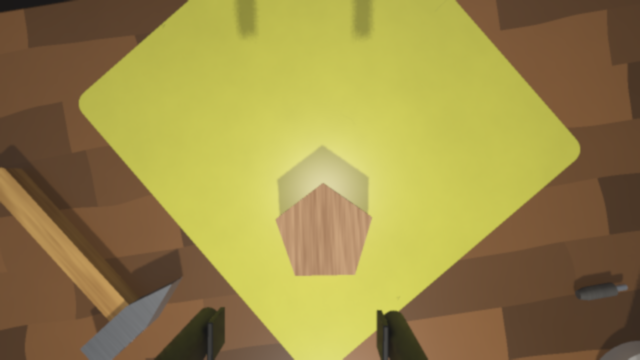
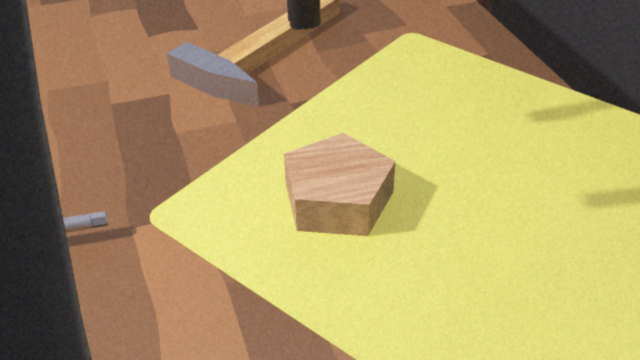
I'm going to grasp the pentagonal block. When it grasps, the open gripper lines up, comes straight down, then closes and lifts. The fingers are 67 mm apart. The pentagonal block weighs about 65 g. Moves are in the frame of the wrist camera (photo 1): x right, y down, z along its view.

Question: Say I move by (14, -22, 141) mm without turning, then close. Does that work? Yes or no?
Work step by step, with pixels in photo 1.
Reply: Open fingertips: (286, 231) and (367, 232)
Their height above the table: 12 mm
Way in: a finger hits the pentagonal block at (283, 242).
Answer: No
